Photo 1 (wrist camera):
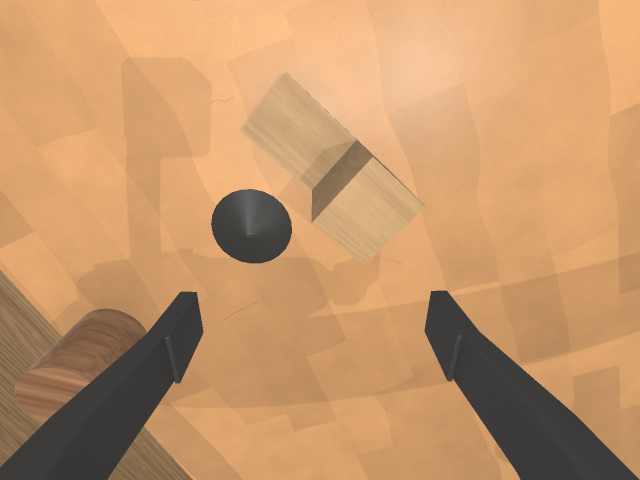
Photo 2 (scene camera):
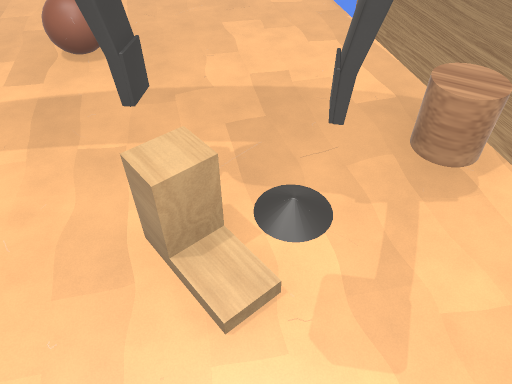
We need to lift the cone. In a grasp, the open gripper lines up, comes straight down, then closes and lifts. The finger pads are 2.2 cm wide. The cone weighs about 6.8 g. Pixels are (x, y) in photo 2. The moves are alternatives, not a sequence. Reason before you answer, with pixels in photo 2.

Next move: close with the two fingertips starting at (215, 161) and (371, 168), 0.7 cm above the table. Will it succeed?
Way in: clear.
Between the pads: nothing. They close 1.3 cm to the side of it.
Answer: No.

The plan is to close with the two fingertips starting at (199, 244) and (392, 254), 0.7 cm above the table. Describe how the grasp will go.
Way in: a finger hits the stepped block at (186, 169).
Answer: A finger hits the stepped block on the way in.
